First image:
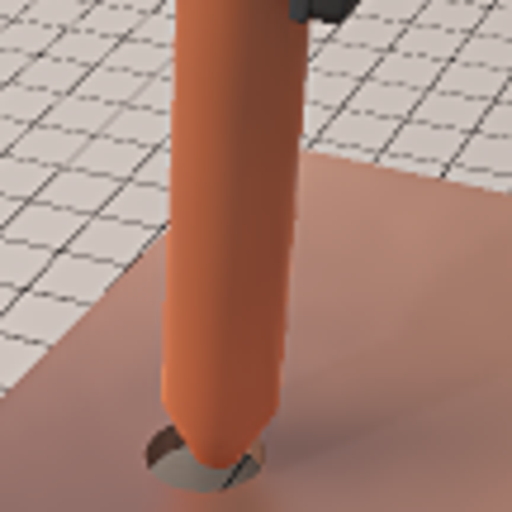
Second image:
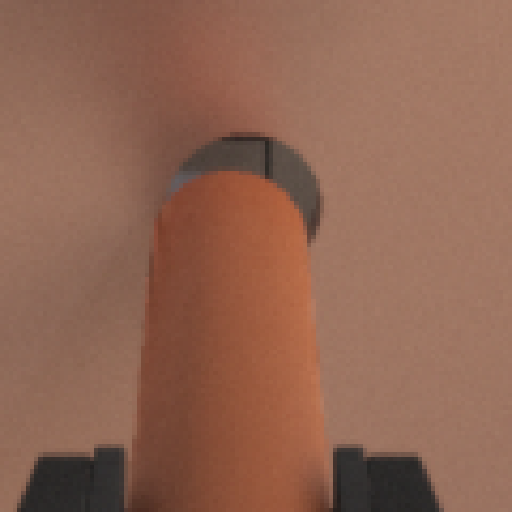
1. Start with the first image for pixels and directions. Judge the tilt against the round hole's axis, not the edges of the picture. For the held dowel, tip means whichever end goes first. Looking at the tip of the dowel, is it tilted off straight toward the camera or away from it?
Away
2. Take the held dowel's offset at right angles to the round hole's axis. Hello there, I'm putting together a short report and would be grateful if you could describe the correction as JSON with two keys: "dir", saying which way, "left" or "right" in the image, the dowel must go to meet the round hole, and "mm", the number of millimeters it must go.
{"dir": "left", "mm": 1.3}
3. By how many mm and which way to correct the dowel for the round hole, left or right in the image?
1.3 mm left
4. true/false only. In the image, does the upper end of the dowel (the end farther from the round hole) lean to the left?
false
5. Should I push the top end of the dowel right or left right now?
Left
